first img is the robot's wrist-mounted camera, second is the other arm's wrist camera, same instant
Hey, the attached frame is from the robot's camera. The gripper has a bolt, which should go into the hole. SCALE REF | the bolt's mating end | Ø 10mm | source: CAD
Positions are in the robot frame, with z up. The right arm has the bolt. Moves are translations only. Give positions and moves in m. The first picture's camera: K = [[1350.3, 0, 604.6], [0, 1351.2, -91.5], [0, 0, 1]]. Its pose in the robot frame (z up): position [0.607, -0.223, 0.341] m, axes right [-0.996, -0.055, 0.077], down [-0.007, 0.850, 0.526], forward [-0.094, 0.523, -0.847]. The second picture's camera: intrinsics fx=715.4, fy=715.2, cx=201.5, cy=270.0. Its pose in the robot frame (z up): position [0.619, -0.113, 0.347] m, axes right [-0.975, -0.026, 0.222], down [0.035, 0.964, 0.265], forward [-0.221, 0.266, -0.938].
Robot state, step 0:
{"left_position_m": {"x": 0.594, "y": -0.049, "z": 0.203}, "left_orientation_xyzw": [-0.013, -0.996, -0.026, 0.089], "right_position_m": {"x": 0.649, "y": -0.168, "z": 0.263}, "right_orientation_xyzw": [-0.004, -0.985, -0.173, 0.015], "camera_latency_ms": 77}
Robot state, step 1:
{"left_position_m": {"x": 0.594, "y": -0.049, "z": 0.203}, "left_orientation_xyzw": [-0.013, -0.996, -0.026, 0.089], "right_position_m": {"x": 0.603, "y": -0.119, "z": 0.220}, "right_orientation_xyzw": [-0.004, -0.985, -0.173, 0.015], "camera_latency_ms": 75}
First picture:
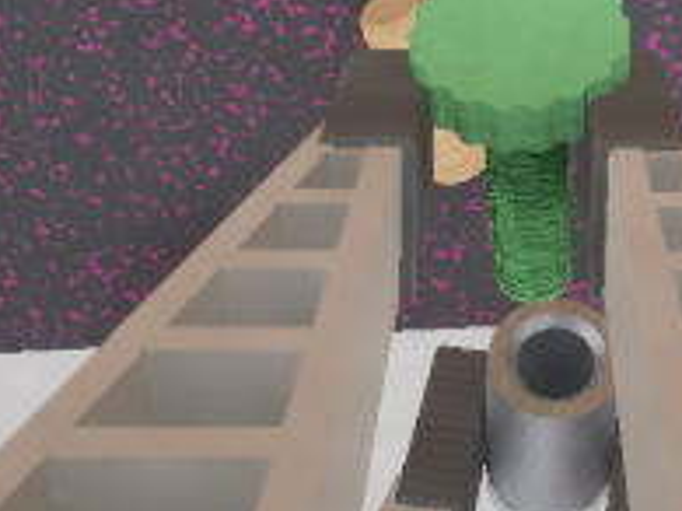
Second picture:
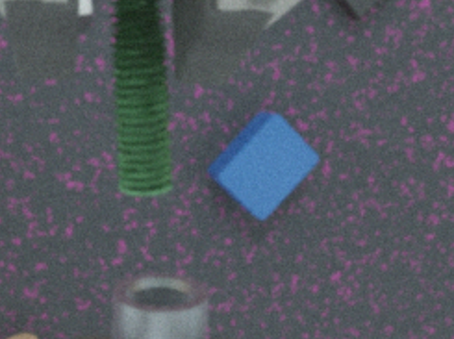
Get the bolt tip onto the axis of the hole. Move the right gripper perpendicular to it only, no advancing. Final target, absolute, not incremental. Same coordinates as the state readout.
{"x": 0.599, "y": -0.119, "z": 0.218}
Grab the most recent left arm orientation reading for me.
[-0.013, -0.996, -0.026, 0.089]
